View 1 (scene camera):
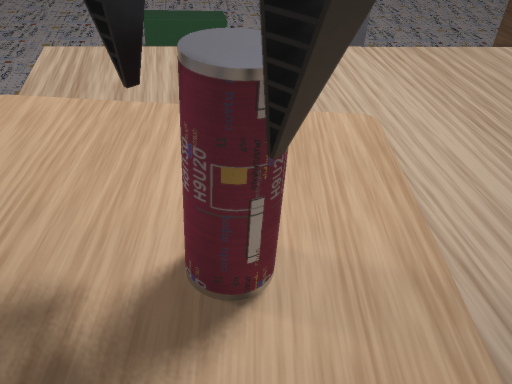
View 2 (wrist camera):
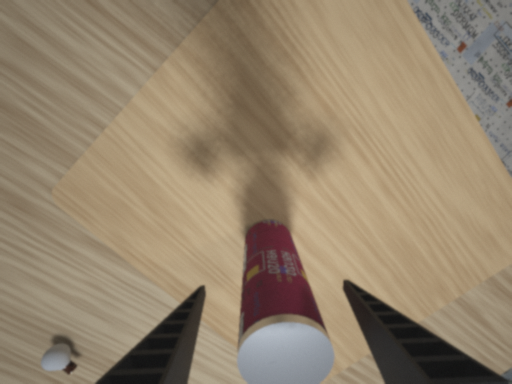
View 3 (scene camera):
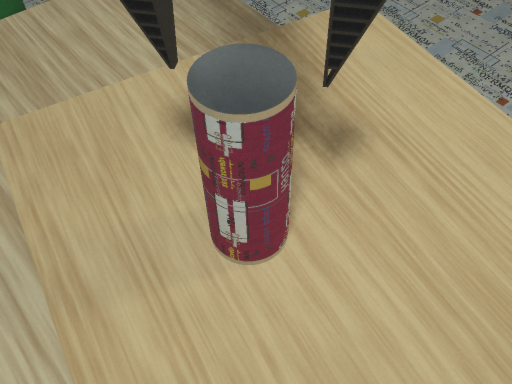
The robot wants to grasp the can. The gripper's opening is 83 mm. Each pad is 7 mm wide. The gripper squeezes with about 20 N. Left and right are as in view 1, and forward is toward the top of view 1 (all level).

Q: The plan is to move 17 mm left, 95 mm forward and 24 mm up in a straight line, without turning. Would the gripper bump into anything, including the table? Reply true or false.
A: true
